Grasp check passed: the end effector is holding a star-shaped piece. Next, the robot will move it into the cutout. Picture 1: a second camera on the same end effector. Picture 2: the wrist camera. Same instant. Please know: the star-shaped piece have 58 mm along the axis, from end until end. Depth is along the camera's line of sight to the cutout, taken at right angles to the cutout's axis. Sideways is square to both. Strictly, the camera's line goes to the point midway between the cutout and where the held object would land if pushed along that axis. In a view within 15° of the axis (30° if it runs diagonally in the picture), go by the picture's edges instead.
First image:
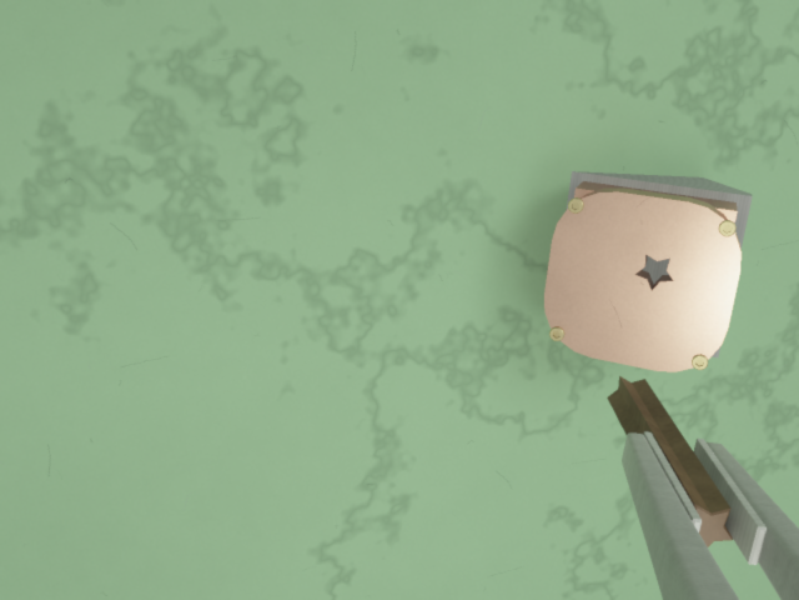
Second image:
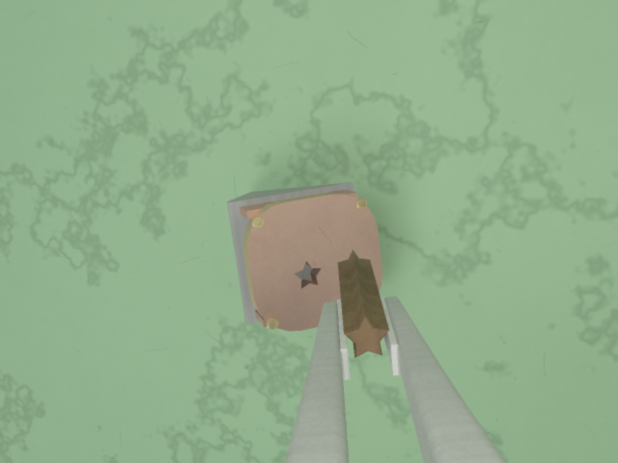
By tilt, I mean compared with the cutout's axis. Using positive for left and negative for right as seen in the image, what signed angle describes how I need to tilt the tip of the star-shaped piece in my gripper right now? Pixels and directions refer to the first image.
-18°
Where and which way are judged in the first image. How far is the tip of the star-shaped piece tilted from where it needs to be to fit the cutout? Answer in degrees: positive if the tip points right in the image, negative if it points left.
-18°
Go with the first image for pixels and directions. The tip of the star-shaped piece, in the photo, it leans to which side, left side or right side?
left
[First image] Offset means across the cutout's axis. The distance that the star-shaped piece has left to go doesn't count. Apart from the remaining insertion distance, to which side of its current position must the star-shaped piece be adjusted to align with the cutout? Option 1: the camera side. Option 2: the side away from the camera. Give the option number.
1
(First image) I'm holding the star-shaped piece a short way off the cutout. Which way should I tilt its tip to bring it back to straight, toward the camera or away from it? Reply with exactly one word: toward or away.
toward
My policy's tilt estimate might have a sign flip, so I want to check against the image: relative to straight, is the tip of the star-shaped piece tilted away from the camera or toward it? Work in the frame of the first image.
The tip is tilted away from the camera.
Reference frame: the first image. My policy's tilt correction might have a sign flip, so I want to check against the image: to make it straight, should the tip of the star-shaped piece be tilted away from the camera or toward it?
The tip should be tilted toward the camera.
